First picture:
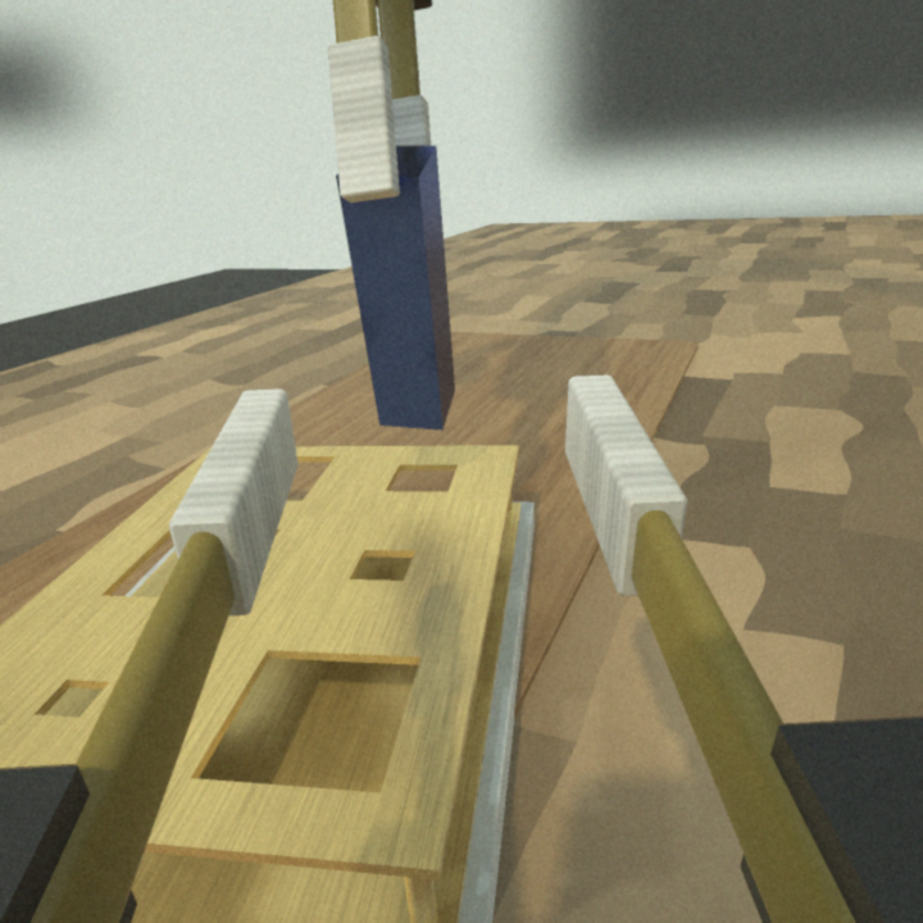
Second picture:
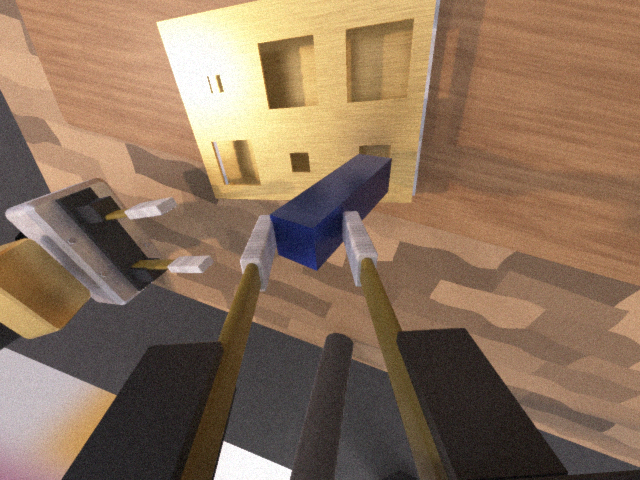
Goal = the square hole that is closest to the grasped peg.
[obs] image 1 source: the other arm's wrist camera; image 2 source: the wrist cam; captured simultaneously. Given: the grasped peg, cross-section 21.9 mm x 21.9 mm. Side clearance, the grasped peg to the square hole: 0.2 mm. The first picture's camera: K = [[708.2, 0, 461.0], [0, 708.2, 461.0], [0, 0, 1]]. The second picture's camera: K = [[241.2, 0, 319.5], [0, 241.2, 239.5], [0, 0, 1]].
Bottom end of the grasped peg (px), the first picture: (418, 407)
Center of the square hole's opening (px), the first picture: (422, 477)
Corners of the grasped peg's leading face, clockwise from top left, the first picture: (395, 386), (455, 390), (443, 430), (379, 425)
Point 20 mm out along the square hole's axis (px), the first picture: (417, 425)
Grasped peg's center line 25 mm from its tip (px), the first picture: (410, 346)
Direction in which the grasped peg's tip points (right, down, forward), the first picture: [0.06, 0.73, 0.68]
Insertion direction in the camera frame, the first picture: [0.07, 0.91, 0.41]
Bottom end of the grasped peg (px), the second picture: (373, 173)
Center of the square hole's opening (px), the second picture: (374, 161)
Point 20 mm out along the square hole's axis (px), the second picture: (372, 169)
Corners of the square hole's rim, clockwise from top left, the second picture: (358, 145), (391, 144), (388, 176), (358, 176)
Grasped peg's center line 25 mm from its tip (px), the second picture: (356, 188)
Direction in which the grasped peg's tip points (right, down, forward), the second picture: [0.54, -0.53, 0.65]
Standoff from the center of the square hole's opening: 0.026 m
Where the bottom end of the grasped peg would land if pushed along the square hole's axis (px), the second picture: (376, 162)
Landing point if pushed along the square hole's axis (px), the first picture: (425, 475)

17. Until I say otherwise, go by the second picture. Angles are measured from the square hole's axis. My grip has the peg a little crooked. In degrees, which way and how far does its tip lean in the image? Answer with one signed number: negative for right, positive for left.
-18°

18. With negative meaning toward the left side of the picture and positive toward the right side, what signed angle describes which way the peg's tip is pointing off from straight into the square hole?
+18°

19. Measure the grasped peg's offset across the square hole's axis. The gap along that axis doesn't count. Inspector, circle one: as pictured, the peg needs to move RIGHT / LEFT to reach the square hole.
Left

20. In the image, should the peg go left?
Yes

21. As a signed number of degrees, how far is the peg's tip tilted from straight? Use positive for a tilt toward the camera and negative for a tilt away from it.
+7°

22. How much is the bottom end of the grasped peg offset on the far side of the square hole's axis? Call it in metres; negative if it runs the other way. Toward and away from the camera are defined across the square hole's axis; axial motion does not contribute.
0.000

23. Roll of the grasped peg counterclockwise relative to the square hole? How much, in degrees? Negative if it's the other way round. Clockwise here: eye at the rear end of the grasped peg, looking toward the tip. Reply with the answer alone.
-3

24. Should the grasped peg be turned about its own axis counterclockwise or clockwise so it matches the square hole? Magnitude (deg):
3° counterclockwise

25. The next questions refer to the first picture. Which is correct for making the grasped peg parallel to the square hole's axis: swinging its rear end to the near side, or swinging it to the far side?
Far side

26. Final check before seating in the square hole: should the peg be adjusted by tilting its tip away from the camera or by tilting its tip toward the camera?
It should be adjusted by tilting its tip 19° toward the camera.
